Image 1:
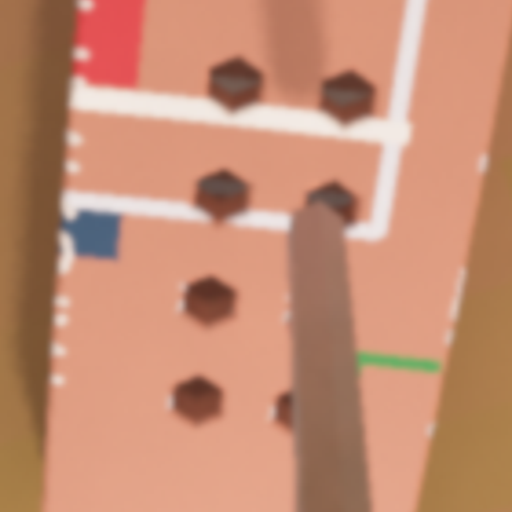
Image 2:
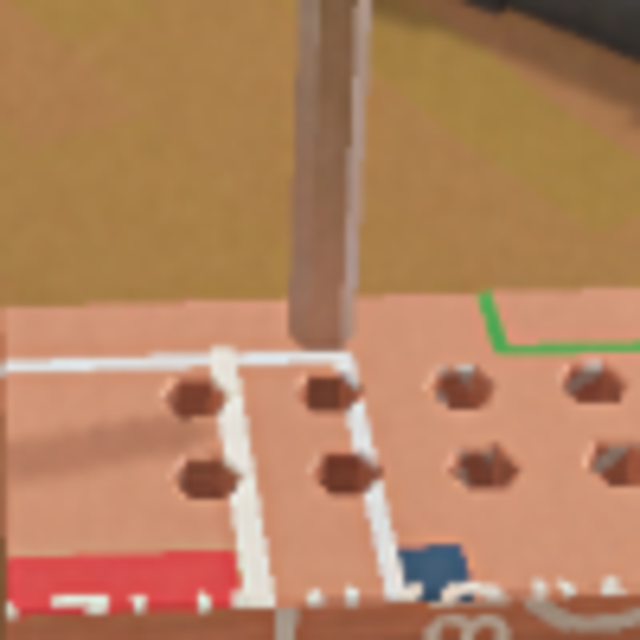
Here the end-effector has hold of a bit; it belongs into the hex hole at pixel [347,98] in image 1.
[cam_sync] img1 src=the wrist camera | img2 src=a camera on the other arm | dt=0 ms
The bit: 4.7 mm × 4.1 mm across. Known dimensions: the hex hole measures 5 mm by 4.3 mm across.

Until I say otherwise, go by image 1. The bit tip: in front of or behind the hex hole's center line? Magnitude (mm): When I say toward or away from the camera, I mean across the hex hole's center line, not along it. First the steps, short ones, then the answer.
Image 1: tip at (314, 227), hex hole at (347, 98)
Image 2: tip at (321, 337), hex hole at (195, 395)
Let g be the gap along the axis, d the offset away from image 1's camera, and s the offset to the right in image 1
s ≈ -3.5 mm
In image 1 it looks 9.7 mm out along the axis: 0.36 g + 0.93 d + 0.03 s = 9.7
In image 2 it looks 4.4 mm out along the axis: 0.78 g + 0.2 d + 0.59 s = 4.4
Solving: g = 6.2 mm, d = 8.1 mm
Answer: behind, 8.1 mm
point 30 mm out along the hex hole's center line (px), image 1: (368, 264)
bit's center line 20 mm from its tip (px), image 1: (323, 347)
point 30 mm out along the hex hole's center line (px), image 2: (203, 39)
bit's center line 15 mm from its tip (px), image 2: (328, 160)
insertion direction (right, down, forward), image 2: [0.01, 0.85, 0.53]
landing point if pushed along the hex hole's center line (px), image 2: (317, 405)
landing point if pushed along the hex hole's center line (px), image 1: (312, 195)
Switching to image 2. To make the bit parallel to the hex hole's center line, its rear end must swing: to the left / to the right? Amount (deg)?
right, 1 degree
